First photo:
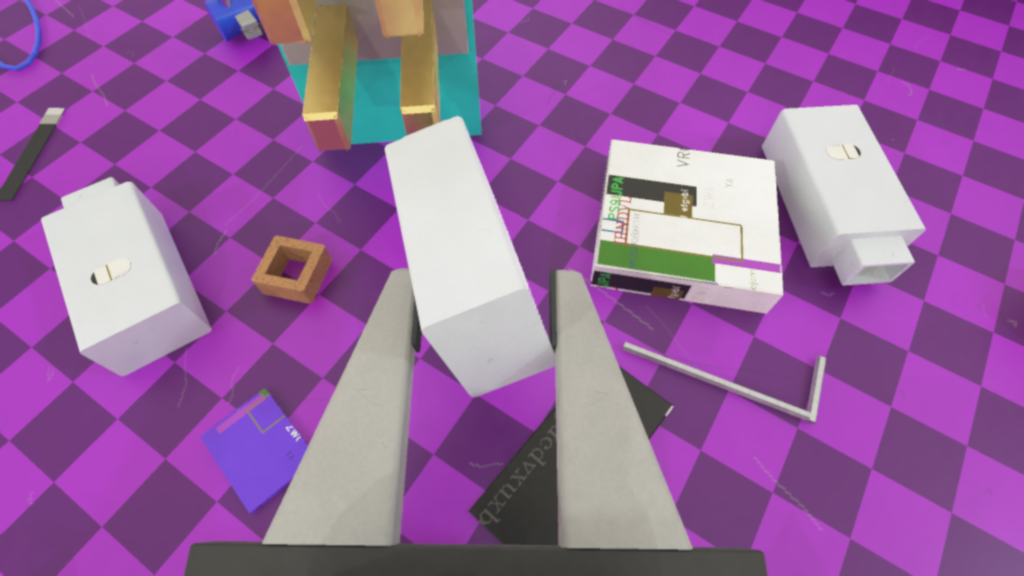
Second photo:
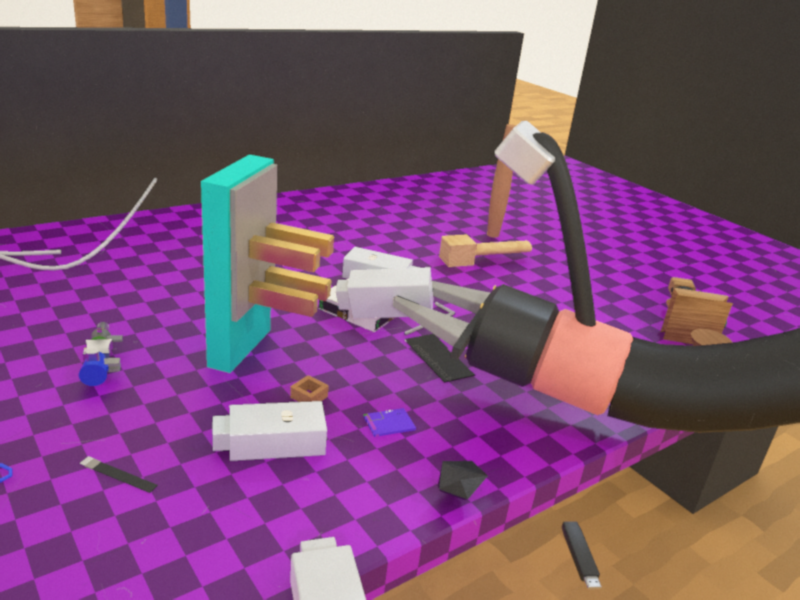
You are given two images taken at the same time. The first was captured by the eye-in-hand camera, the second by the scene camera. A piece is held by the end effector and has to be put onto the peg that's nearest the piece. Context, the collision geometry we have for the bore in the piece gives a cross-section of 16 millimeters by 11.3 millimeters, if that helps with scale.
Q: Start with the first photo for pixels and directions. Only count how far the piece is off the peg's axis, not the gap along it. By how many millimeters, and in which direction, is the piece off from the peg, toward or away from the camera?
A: 3.5 mm away from the camera
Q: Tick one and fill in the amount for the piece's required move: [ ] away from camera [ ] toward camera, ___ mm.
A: Toward camera, 3.5 mm
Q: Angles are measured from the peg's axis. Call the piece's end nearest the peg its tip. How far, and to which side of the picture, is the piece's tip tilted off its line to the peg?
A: 9° to the left
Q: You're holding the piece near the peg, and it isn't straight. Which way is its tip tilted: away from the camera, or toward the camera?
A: away
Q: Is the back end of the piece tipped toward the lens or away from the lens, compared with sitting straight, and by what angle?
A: Toward the lens, 12°
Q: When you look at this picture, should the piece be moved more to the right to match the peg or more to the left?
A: left
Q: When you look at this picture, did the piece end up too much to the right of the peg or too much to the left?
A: right
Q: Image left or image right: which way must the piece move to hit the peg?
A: Image left
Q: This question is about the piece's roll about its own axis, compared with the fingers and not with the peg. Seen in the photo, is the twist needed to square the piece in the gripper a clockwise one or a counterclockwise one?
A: It's a clockwise twist.
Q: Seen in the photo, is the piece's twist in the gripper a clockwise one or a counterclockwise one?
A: It's a counterclockwise twist.
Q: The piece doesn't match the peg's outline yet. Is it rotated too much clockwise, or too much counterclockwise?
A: It's rotated too much counterclockwise.
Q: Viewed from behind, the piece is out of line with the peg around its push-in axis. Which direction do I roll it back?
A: Clockwise
